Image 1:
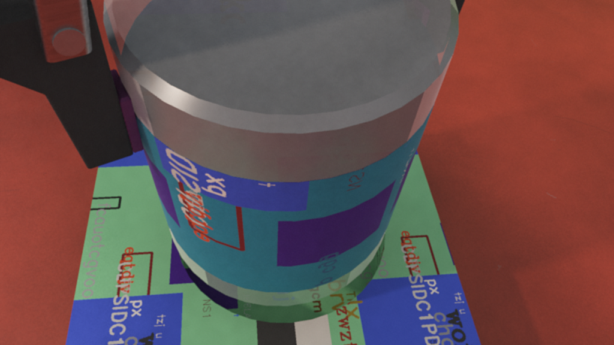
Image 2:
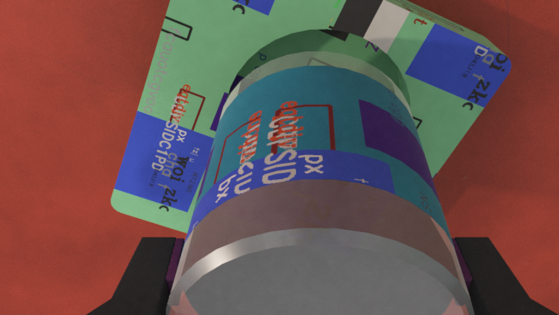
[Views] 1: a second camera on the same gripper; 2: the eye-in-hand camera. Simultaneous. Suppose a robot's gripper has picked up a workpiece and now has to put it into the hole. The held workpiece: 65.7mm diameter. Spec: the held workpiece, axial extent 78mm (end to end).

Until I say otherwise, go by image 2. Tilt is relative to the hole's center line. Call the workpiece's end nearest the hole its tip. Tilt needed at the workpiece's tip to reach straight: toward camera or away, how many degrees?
Away, 4°
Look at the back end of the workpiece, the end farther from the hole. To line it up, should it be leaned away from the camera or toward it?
Toward it
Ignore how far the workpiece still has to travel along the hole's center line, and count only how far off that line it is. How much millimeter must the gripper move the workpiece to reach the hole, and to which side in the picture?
1.7 mm to the right
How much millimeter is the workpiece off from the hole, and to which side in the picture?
1.7 mm to the left
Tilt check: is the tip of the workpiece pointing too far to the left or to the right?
right
